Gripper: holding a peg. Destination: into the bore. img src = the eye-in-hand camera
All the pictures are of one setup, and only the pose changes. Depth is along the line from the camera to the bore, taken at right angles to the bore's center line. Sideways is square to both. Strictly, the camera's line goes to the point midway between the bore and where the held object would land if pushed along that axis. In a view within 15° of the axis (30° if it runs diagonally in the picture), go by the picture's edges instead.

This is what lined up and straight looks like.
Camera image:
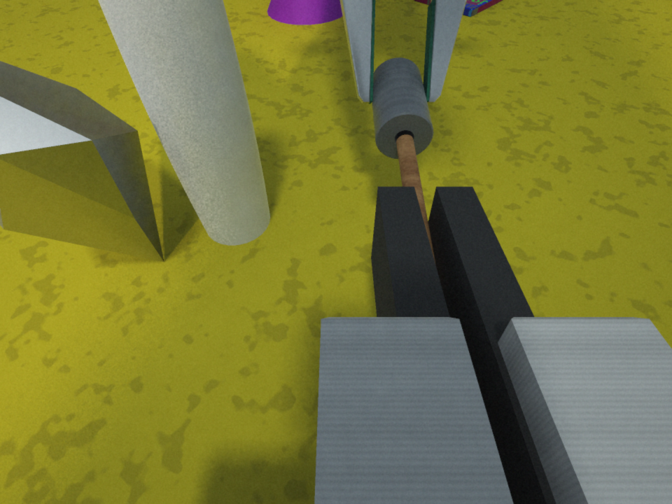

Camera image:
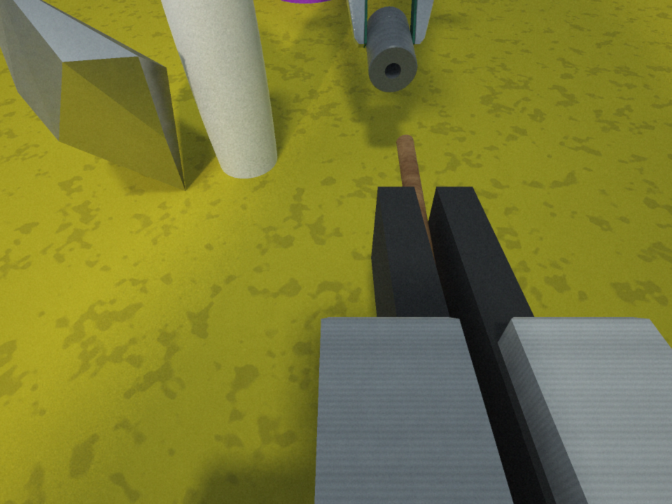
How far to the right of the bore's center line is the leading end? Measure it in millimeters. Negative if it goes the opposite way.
0.2

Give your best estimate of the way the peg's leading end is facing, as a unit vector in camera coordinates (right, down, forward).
[0.00, -0.83, 0.55]

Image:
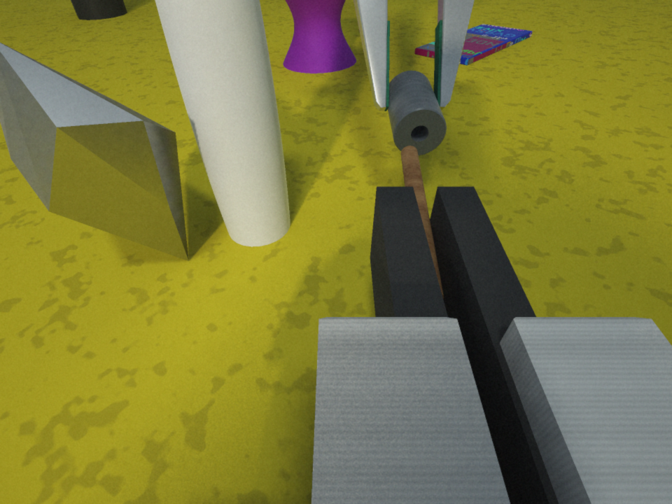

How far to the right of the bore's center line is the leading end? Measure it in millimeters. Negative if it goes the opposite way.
-4.4

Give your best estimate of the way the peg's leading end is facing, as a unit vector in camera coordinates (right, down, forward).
[0.05, -0.75, 0.66]

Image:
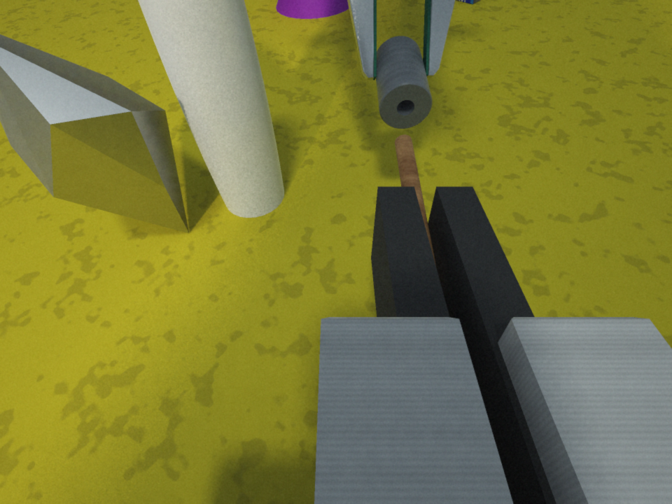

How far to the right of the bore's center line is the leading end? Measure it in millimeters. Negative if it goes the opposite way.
-2.3

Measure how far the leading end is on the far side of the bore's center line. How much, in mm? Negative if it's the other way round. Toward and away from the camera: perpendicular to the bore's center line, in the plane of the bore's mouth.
-2.0

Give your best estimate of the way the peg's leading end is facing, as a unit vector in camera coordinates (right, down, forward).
[-0.01, -0.83, 0.55]

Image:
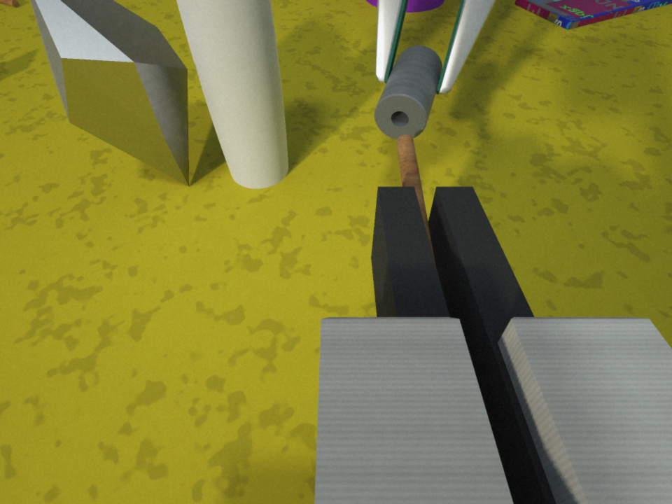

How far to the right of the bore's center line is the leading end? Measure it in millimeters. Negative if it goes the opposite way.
3.6

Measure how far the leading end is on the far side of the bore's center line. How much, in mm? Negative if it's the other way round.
-2.6

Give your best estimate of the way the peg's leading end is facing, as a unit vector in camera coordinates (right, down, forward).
[0.00, -0.83, 0.55]

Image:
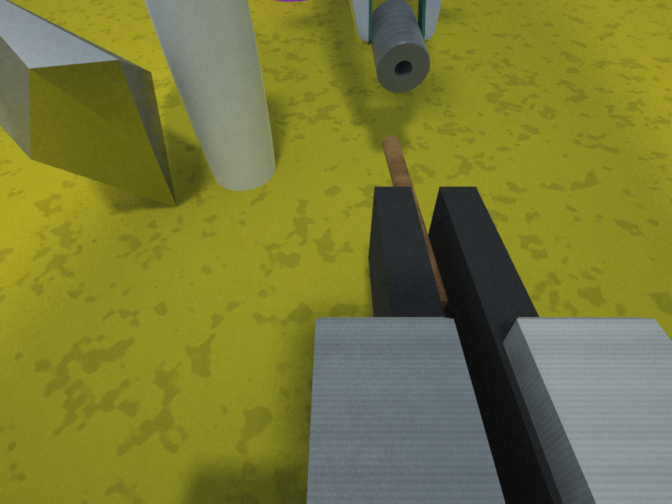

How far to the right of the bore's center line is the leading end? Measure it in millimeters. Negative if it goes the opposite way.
-8.3

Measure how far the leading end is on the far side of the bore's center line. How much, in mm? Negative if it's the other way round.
4.0

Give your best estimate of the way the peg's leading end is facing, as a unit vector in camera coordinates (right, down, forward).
[-0.11, -0.83, 0.55]

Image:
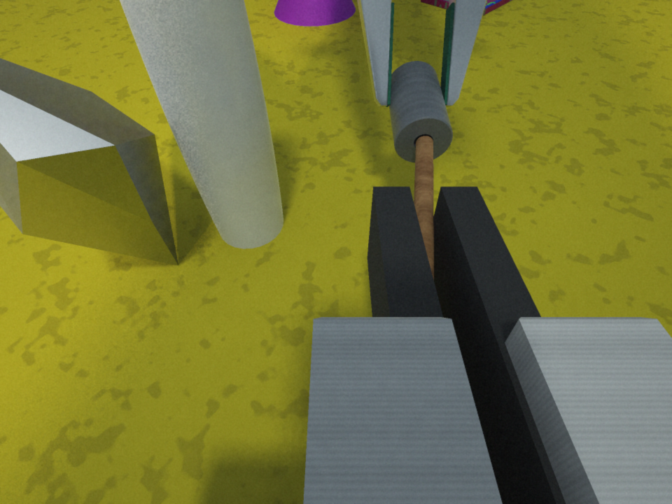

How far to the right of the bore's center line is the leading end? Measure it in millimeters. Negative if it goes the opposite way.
0.3

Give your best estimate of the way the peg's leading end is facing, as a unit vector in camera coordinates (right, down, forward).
[0.15, -0.82, 0.56]
